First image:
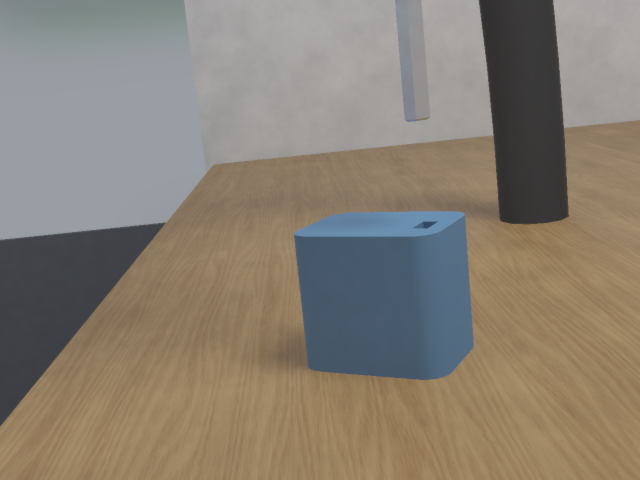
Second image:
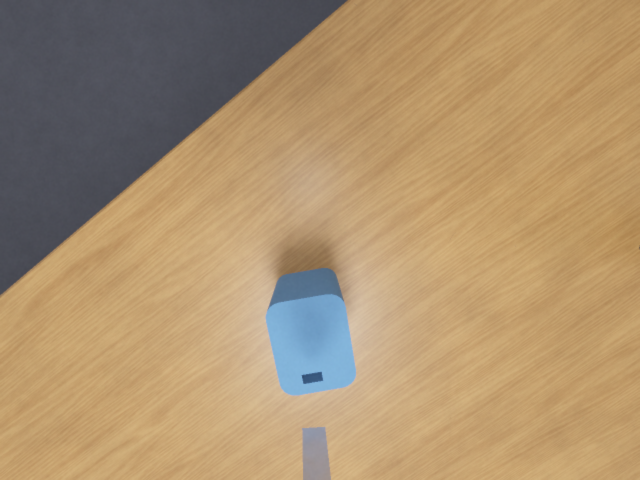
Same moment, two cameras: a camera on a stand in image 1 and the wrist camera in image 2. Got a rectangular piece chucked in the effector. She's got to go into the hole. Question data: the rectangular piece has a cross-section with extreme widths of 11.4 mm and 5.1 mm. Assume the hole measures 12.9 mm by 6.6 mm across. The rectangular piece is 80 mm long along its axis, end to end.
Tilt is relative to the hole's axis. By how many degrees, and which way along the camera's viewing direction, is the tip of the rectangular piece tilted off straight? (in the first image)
2° toward the camera
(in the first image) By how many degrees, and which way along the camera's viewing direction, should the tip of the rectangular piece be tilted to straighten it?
2° away from the camera
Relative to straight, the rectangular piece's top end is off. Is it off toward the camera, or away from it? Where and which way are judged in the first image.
away
